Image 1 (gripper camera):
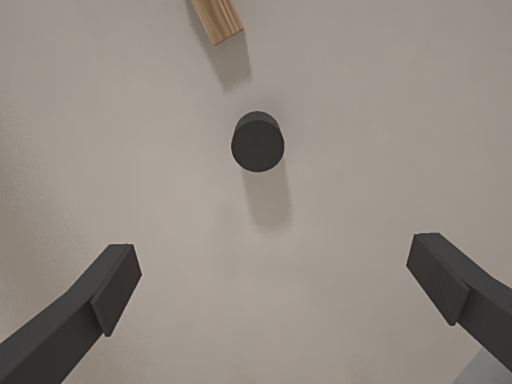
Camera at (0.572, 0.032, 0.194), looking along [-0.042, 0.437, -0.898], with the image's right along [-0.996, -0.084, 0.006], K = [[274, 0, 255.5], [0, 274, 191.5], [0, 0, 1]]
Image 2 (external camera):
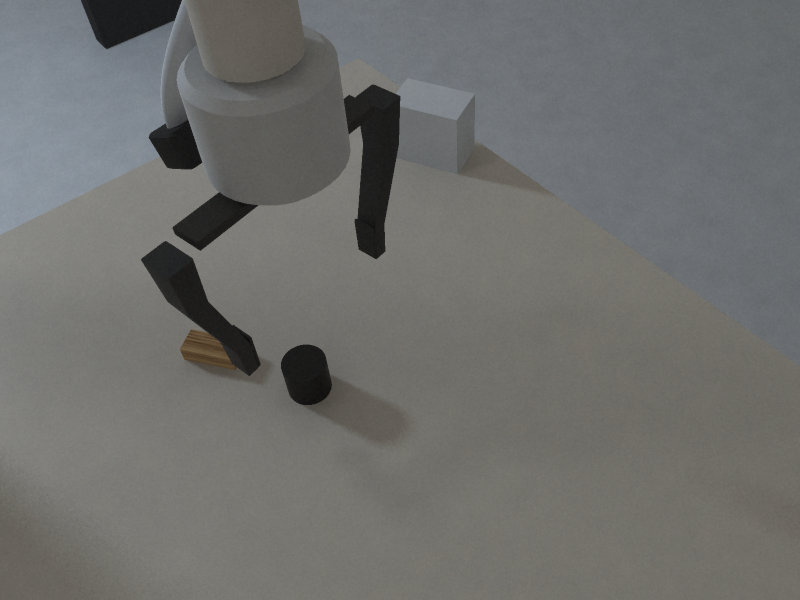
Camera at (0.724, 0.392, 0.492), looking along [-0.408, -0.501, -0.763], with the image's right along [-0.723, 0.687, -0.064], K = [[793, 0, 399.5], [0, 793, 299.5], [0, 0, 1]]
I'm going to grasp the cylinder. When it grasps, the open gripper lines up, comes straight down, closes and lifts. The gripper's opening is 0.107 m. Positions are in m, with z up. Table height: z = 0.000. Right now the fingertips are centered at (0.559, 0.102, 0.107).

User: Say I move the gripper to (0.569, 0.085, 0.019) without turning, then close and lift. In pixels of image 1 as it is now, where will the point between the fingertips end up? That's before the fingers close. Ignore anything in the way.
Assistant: (252, 146)

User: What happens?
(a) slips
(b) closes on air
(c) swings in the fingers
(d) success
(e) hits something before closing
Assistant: d
